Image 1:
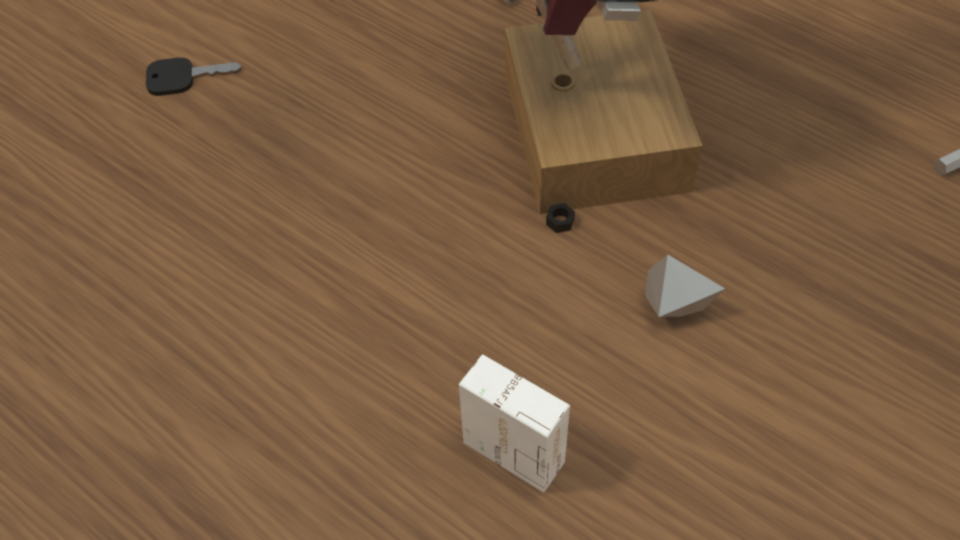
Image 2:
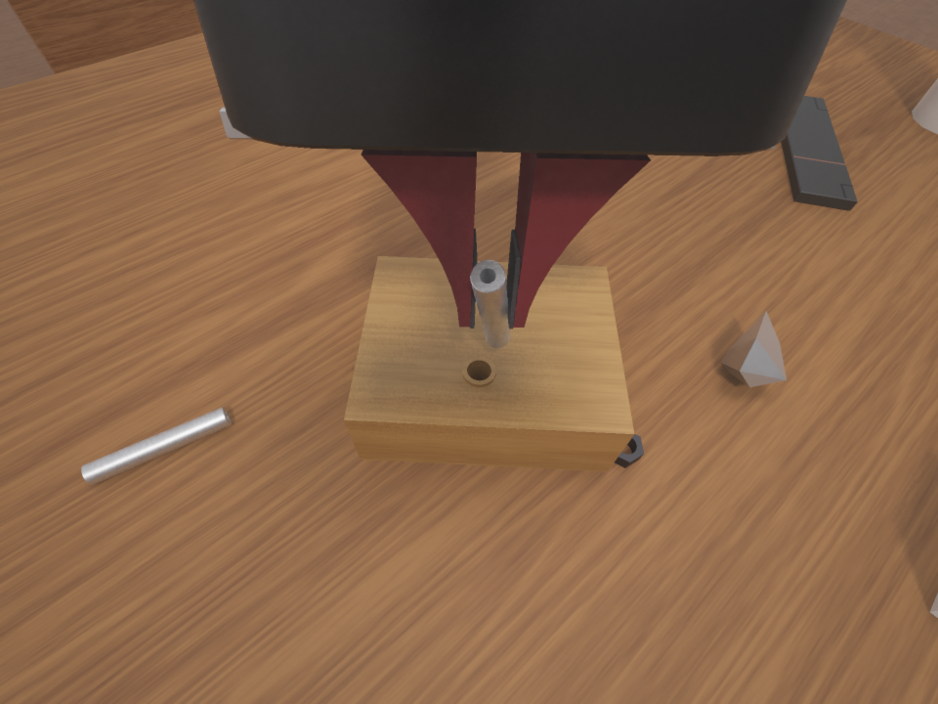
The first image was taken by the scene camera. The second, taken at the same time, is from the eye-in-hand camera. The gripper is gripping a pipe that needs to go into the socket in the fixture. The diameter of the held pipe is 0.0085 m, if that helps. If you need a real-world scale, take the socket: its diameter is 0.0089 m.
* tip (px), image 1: (573,63)
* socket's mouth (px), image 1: (563,80)
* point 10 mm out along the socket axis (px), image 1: (563,66)
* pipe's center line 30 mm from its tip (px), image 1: (552,17)
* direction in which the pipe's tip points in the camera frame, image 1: [0.39, 0.59, 0.71]
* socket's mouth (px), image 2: (479,370)
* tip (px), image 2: (497,336)
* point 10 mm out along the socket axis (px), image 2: (480,354)
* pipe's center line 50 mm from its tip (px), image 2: (488,278)
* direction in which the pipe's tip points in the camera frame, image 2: [0.10, 0.25, 0.96]
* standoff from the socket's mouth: 16.8 mm
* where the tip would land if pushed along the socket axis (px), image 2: (494,363)
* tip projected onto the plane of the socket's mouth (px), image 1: (571,87)
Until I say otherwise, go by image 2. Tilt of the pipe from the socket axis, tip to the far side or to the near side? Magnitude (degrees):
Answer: far side, 20.9°
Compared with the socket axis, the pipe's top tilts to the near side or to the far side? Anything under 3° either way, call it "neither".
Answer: near side
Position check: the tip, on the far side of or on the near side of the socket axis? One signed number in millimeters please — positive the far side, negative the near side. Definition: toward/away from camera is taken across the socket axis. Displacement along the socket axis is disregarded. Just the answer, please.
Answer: 3.7
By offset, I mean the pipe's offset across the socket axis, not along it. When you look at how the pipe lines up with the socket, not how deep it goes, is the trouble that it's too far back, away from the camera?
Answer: Yes
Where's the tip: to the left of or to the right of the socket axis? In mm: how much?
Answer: right, 5.3 mm
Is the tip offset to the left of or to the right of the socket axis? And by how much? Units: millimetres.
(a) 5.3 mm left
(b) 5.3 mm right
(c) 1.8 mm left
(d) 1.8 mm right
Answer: b
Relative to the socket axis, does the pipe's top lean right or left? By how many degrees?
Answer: left, 5.2°
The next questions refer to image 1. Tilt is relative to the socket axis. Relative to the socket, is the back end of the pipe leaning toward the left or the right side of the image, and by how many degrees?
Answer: Toward the left side, 21.4 degrees
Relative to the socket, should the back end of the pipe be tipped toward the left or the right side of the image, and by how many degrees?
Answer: Toward the right side, 21.4 degrees
